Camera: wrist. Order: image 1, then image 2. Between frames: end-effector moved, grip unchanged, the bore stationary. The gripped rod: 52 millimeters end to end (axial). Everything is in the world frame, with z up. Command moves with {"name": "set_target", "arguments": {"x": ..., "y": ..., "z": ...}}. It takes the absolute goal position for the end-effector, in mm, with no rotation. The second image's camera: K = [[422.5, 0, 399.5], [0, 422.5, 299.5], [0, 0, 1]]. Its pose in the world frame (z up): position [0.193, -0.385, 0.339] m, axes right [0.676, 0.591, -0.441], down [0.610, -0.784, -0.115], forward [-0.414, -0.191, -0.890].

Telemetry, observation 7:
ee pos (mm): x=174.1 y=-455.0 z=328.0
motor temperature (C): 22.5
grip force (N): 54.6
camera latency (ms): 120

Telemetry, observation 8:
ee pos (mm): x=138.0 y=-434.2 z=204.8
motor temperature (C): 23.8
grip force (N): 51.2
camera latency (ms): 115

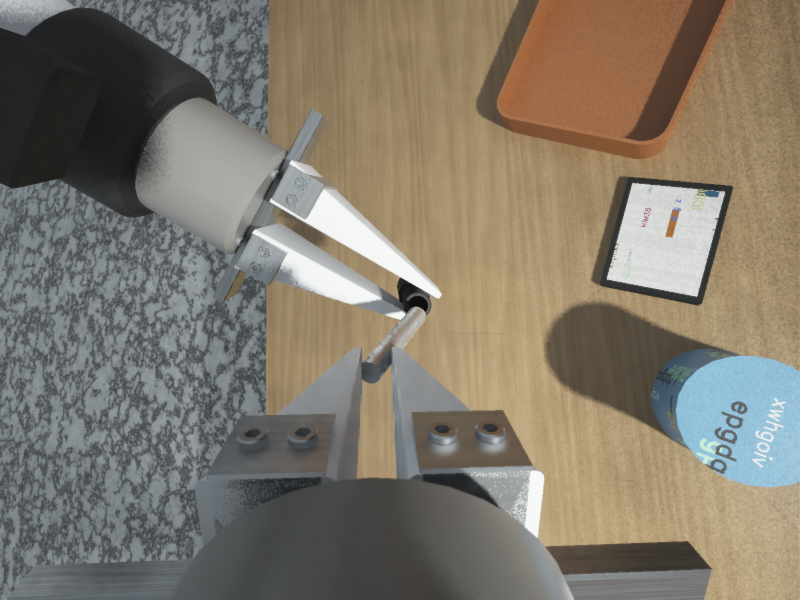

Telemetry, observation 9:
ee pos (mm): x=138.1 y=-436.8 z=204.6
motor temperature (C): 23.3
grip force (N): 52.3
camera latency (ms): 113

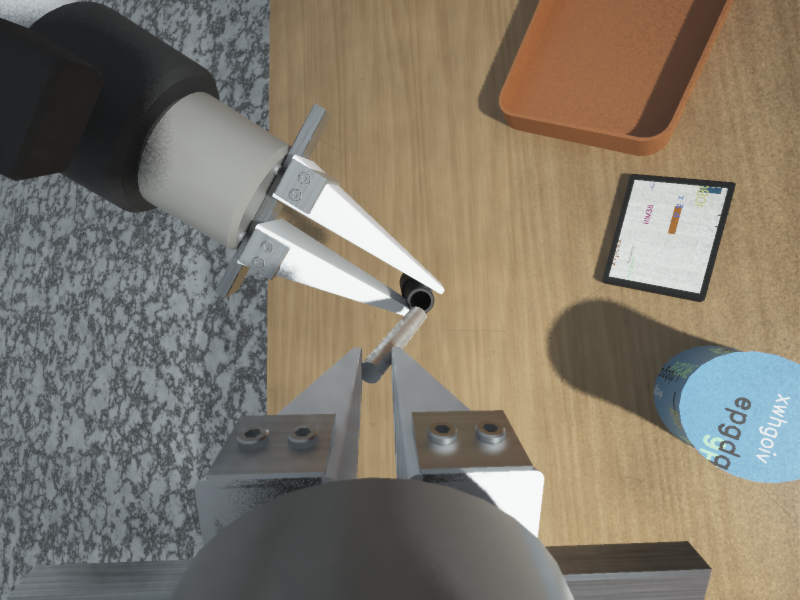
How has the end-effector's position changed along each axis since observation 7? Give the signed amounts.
x=-36.0 y=18.2 z=-123.4
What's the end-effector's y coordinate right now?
-436.8 mm
